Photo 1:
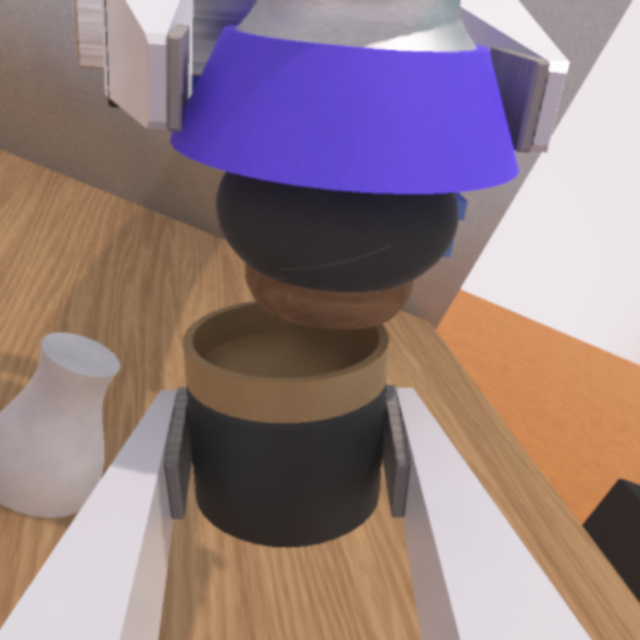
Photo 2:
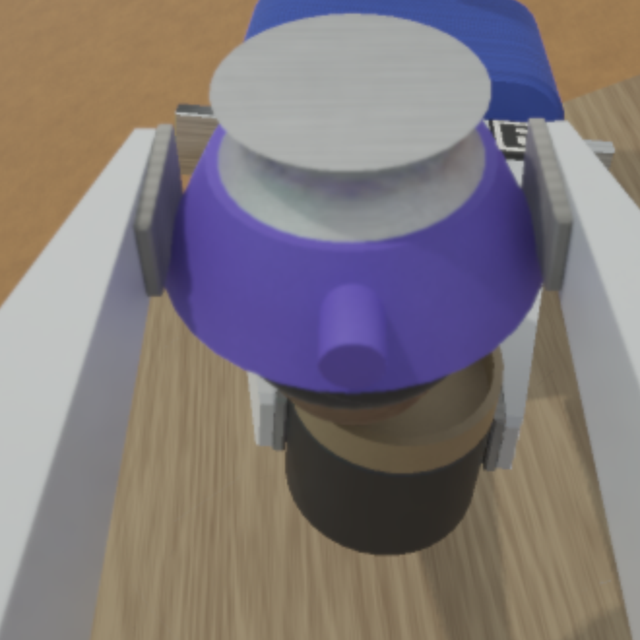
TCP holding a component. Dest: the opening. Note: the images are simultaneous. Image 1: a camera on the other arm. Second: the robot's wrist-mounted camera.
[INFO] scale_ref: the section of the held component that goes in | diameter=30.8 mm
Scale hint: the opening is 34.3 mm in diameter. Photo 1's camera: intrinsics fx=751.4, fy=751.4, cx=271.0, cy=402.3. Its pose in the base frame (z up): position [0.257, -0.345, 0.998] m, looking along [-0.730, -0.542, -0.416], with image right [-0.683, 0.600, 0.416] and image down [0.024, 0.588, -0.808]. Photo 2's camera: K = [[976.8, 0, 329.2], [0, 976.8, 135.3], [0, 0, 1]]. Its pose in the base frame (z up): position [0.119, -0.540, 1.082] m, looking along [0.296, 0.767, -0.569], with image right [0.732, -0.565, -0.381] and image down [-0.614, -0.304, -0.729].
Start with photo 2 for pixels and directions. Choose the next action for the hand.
Tilt the component's tail end 5.0 degrees to the right, pivoting on its leading end. Shift the component 7.2 mm to the right and 6.3 mm further from the camera. Then slide it straight in.

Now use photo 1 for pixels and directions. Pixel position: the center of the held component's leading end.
(326, 299)

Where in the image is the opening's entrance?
(285, 335)

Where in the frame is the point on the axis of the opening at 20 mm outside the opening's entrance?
(284, 227)

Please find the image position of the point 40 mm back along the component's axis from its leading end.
(351, 66)

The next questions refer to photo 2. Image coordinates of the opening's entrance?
(397, 353)

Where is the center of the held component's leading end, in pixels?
(354, 358)

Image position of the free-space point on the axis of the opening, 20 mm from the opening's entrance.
(409, 274)

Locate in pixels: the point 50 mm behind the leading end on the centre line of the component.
(350, 117)

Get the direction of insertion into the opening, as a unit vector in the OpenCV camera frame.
[-0.06, 0.79, 0.61]

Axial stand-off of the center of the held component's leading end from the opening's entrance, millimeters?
4.8 mm

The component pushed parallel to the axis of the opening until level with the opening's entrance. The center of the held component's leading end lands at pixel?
(352, 376)

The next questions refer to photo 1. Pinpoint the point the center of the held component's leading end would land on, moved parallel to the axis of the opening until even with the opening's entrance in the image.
(325, 322)

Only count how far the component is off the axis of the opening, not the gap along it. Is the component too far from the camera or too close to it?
Too far from the camera, by 6.0 mm.
